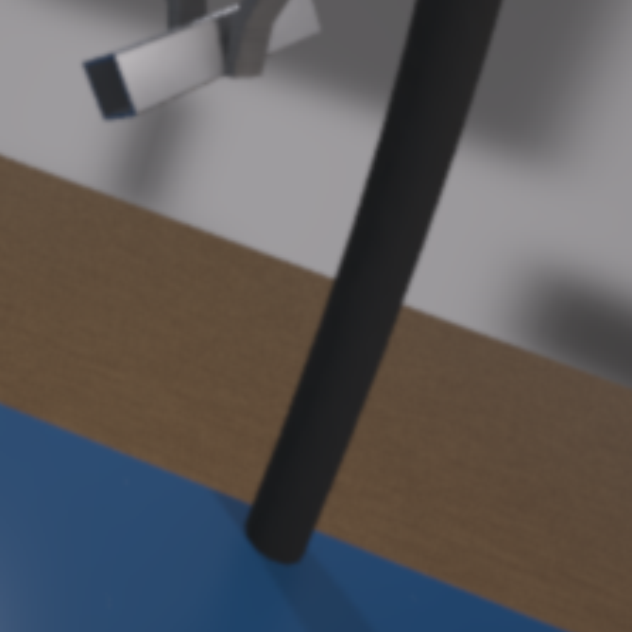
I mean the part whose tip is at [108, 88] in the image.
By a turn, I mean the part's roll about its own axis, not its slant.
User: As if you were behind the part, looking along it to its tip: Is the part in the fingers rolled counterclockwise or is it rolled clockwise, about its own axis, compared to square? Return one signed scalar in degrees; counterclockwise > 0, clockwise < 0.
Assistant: -21
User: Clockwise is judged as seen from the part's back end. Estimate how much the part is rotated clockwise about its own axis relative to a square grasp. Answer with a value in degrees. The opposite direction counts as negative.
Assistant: +21
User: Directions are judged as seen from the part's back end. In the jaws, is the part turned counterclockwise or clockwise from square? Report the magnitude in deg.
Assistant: 21° clockwise
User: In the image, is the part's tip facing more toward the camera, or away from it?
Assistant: toward
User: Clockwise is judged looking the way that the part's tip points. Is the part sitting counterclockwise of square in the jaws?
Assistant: no
